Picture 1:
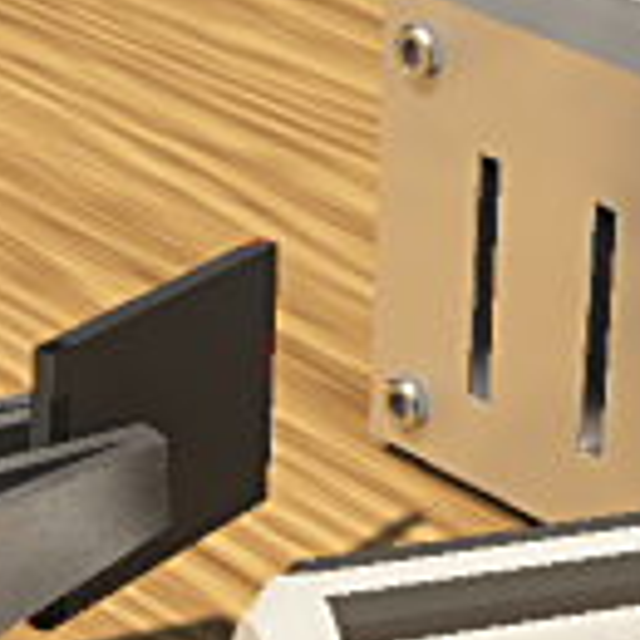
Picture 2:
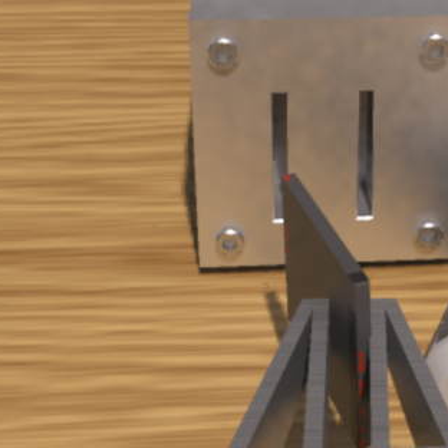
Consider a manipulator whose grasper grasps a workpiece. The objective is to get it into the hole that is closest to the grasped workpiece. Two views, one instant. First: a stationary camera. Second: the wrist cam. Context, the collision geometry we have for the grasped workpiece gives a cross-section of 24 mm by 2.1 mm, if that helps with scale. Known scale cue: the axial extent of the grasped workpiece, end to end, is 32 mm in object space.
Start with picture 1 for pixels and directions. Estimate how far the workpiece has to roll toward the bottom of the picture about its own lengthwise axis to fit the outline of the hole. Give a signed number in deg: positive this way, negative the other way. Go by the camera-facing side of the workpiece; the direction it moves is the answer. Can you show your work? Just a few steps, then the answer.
Across its leading end, its midline runs from x=259, y=496 to x=270, y=239
Matched to the hole, that would run from x=256, y=495 to x=272, y=239
So it's rolled about 1° toward the top of the picture
=> +1
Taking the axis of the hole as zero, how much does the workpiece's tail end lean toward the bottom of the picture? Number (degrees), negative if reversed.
+5
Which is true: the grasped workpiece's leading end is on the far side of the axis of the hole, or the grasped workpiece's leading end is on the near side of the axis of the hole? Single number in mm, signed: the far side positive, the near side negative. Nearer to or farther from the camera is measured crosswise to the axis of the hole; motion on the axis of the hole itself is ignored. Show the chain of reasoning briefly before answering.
Picture 1: leading end at x=264, y=369, hole at x=483, y=281
Picture 2: leading end at x=290, y=246, hole at x=280, y=158
Let g be the gap along the axis, d the offset away from picture 1's camera, and s the offset downward in picture 1
s ≈ 0.7 mm
In picture 1 it looks 20.3 mm out along the axis: 0.76 g + 0.65 d = 20.3
In picture 2 it looks 1.3 mm across the axis (right is positive): -0.84 d + 0.54 s = 1.3
Solving: g = 27.6 mm, d = -1.1 mm
=> -1.1
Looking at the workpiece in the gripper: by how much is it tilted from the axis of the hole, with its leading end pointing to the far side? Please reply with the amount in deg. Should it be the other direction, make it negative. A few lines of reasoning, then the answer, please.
If it were straight, the workpiece would be seen about 54° from end-on
It's seen about 39° from end-on
Its tail end leans 54 - 39 = 15° to the near side, so its leading end points to the far side
=> +15
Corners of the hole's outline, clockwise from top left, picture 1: x=479, y=154, x=498, y=162, x=487, y=405, x=468, y=395
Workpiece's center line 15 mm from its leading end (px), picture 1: x=163, y=424
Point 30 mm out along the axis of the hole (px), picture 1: x=233, y=372
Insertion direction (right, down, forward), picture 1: [0.70, -0.24, 0.68]
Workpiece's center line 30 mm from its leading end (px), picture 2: x=358, y=359
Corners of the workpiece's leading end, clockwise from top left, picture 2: x=280, y=174, x=294, y=172, x=300, y=315, x=287, y=318
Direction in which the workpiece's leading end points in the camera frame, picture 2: [-0.35, -0.29, 0.89]
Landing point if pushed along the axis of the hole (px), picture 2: x=287, y=158
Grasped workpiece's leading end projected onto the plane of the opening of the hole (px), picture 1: x=492, y=285
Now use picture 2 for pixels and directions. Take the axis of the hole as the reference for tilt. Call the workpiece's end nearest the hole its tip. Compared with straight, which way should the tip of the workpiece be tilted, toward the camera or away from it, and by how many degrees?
Toward the camera, 3°
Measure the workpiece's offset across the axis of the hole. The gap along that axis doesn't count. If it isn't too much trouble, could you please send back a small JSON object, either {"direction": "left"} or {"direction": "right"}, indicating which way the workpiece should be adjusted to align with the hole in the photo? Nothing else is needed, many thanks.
{"direction": "left"}
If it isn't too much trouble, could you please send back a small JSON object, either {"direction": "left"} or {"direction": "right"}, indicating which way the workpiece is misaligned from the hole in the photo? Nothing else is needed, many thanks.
{"direction": "right"}
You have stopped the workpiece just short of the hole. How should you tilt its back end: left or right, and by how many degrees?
Left, 15°
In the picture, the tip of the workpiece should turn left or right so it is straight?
right
